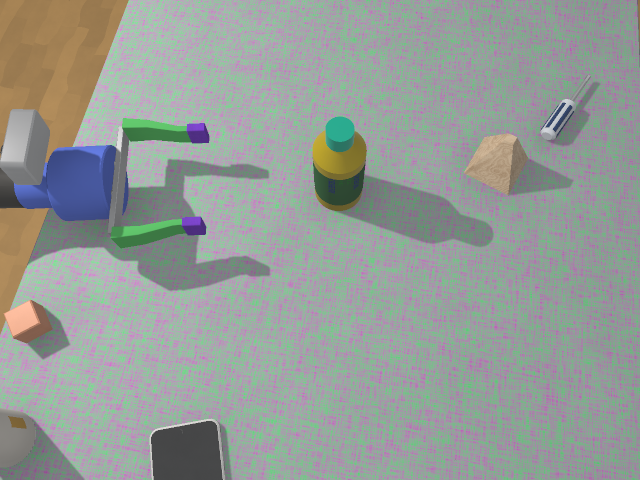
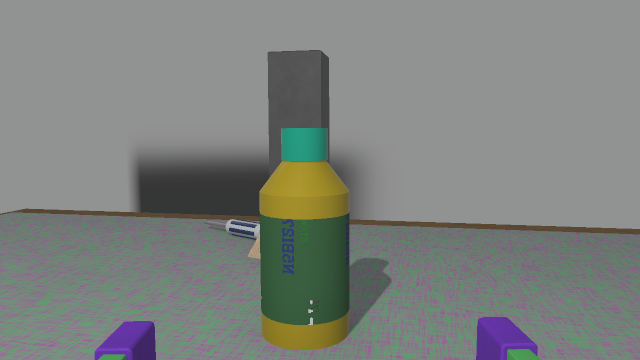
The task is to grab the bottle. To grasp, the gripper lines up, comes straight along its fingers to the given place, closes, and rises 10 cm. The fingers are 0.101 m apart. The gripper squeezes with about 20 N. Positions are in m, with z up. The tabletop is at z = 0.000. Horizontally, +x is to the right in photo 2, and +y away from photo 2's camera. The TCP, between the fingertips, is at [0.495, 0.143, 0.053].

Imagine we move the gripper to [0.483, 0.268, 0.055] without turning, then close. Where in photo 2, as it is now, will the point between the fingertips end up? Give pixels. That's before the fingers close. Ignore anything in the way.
[297, 253]

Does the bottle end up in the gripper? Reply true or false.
false

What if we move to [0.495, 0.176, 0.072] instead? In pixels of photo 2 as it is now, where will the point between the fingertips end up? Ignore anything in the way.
[317, 270]
